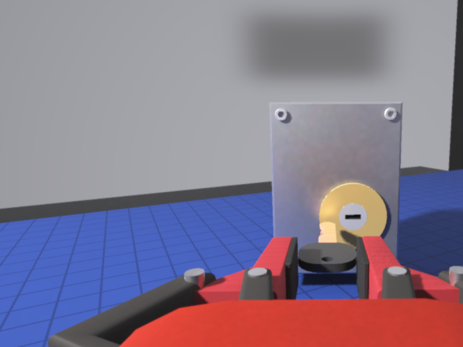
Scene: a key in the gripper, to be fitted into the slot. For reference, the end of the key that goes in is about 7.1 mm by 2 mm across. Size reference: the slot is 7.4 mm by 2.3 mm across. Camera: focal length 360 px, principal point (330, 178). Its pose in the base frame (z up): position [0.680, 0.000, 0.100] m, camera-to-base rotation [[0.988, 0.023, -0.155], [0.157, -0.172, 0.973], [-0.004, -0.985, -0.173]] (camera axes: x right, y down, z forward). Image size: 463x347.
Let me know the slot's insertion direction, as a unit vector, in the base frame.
[-0.17, 0.99, 0.00]
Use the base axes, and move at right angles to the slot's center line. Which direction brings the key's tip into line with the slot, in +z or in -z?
+z
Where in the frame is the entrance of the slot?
(353, 216)
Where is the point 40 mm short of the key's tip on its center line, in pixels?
(327, 258)
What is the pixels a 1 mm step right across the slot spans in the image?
2.1
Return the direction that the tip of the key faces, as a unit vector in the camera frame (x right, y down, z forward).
[-0.01, -0.17, 0.98]
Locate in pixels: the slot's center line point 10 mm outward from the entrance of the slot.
(354, 223)
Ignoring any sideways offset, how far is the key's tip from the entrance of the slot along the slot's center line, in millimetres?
5 mm
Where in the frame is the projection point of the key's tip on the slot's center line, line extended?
(353, 220)
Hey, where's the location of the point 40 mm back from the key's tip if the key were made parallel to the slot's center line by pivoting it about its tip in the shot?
(327, 258)
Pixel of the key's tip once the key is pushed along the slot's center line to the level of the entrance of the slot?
(327, 220)
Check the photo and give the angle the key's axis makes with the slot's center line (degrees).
0°
